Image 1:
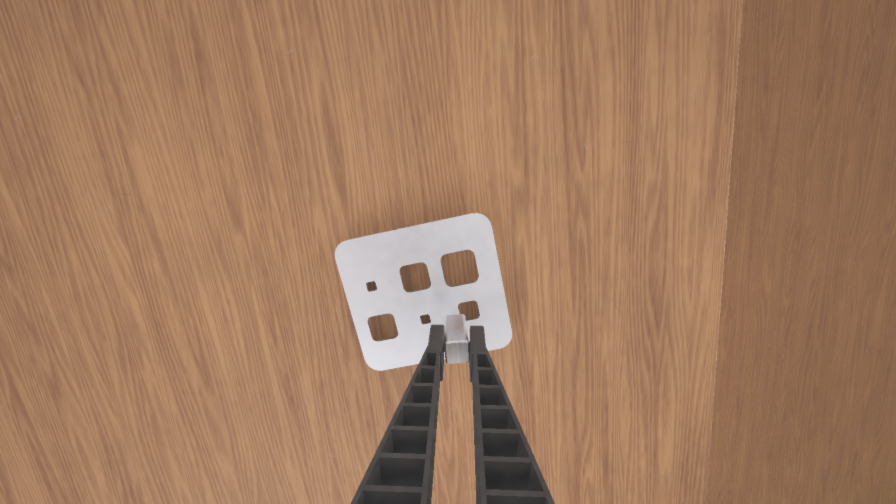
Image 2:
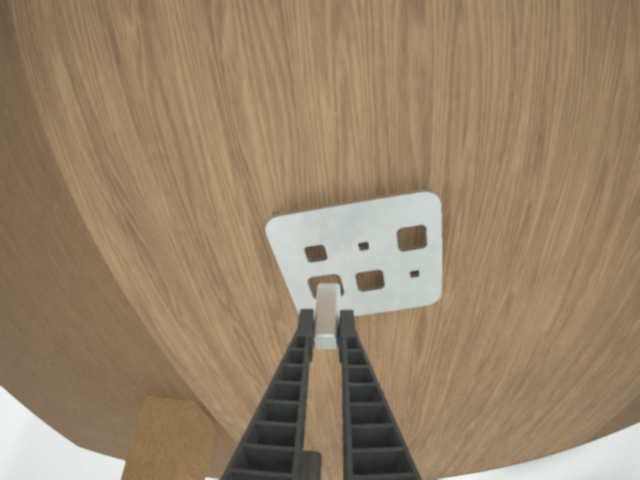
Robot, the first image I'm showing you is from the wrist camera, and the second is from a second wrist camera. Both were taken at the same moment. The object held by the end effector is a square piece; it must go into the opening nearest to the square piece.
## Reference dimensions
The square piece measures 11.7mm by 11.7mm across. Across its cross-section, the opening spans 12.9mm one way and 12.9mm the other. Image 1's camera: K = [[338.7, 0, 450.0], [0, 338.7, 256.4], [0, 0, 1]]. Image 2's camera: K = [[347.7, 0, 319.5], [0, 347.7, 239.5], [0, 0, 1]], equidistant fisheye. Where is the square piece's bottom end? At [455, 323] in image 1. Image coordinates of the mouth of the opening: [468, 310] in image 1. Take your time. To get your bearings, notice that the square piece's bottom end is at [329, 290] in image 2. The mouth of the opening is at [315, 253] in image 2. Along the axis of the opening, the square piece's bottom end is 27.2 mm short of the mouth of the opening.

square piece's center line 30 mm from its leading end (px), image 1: [457, 348]
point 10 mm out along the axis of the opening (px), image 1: [469, 316]
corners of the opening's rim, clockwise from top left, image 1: [457, 303], [476, 299], [480, 318], [461, 321]
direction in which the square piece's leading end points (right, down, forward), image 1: [-0.01, -0.19, 0.98]
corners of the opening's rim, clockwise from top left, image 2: [302, 247], [324, 243], [328, 260], [307, 263]
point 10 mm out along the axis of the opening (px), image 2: [315, 265]
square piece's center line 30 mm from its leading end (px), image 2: [326, 334]
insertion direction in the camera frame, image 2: [0.03, -0.61, 0.79]
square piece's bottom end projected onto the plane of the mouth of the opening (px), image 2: [329, 257]
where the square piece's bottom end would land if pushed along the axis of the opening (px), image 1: [455, 306]

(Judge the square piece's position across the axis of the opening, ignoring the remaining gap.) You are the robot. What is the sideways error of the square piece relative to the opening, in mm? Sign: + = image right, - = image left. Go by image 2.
+8 mm

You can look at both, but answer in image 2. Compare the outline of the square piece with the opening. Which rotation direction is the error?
Clockwise

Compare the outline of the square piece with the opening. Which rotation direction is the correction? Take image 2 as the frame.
Counterclockwise

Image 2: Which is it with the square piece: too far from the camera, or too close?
Too far from the camera, 2 mm.

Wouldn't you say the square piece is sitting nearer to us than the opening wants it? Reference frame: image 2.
No

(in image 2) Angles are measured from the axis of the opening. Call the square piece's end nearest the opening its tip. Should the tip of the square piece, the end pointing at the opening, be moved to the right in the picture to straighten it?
No

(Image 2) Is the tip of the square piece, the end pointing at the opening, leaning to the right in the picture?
Yes
